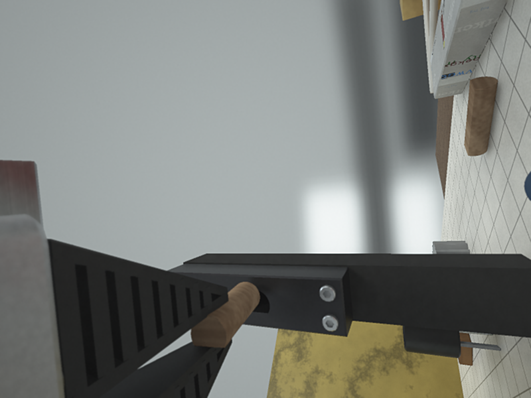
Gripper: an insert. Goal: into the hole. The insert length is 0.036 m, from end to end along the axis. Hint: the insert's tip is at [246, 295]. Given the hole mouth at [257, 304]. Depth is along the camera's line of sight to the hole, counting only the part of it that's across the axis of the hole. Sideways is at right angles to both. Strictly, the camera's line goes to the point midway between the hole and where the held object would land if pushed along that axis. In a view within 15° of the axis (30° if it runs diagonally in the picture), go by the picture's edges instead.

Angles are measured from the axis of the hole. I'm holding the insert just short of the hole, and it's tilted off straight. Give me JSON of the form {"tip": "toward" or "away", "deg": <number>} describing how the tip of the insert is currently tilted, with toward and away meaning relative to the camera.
{"tip": "away", "deg": 11}
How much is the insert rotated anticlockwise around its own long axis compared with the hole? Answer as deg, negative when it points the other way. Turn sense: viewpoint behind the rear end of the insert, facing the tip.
0
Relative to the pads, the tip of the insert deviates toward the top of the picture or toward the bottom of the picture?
down
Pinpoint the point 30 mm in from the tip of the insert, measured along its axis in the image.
[216, 327]
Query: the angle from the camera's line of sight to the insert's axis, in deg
25 degrees
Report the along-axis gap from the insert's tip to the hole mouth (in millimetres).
6.2 mm
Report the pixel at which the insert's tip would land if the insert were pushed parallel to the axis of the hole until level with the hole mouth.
[253, 290]
